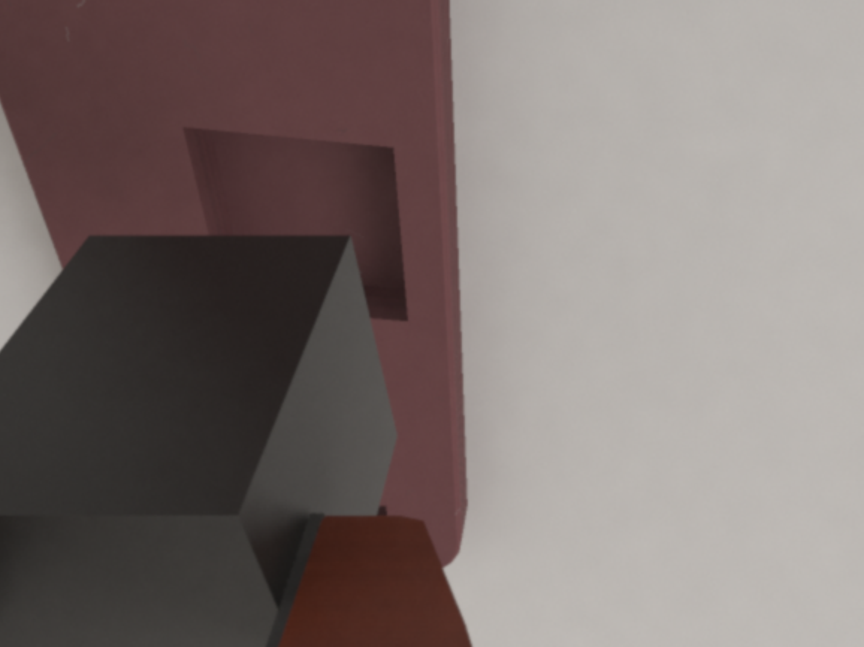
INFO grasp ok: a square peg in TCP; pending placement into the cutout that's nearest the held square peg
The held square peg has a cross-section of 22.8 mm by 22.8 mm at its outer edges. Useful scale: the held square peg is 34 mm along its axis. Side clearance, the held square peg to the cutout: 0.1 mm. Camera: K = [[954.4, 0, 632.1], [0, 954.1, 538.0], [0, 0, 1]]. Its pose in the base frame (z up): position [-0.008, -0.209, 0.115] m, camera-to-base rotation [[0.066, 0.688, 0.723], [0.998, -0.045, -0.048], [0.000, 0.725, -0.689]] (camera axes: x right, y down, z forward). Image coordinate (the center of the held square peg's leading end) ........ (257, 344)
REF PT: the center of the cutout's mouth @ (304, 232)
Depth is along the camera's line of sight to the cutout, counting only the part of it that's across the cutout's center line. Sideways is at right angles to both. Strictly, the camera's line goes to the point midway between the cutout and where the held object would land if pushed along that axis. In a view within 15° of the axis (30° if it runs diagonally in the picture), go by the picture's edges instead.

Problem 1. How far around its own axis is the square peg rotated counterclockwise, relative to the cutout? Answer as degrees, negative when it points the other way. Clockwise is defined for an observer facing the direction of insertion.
+6
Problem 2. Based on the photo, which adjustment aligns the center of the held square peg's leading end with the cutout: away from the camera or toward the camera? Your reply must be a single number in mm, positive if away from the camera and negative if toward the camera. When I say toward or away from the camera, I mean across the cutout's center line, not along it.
+5.5
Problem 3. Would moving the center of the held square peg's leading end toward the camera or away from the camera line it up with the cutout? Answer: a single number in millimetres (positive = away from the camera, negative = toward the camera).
+5.5
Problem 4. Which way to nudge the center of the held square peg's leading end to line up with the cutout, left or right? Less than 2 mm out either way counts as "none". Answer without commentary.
none
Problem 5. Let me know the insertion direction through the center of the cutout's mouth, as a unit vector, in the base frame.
[0.00, 0.00, -1.00]
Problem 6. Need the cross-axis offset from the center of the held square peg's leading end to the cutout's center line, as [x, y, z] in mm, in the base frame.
[4.1, -3.8, 0.0]
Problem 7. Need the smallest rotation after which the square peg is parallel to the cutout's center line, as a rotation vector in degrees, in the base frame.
[0, 0, 0]
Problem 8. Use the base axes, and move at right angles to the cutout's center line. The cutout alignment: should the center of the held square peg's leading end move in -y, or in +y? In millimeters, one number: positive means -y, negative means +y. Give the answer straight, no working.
+3.8
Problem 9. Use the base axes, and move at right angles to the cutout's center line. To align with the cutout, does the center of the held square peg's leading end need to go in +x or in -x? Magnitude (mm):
+x, 4.1 mm
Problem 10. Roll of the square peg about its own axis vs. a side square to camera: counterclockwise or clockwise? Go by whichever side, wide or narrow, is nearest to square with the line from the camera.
Counterclockwise
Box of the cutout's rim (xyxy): [182, 127, 408, 321]
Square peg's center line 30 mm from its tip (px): (147, 581)
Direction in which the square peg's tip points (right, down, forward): [0.00, -0.72, 0.69]
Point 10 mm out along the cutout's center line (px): (283, 276)
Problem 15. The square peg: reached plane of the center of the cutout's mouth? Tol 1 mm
No
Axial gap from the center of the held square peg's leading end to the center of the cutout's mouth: 29.3 mm
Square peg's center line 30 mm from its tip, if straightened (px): (147, 581)
